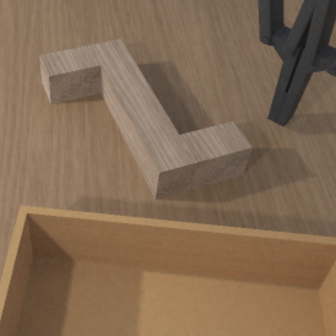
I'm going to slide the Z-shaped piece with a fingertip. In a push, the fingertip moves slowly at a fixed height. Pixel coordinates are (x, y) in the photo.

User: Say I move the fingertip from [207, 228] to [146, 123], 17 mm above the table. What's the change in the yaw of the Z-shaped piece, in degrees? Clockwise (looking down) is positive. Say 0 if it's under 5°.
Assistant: 0
